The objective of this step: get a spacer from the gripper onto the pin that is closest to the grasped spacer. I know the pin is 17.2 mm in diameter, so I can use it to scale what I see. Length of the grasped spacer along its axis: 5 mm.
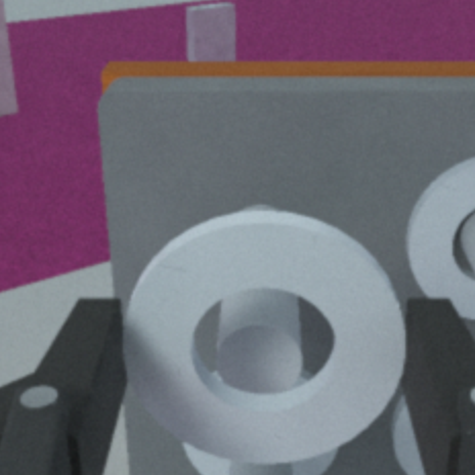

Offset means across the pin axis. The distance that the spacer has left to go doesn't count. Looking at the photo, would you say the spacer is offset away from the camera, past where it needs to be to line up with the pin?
No

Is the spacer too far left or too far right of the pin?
right
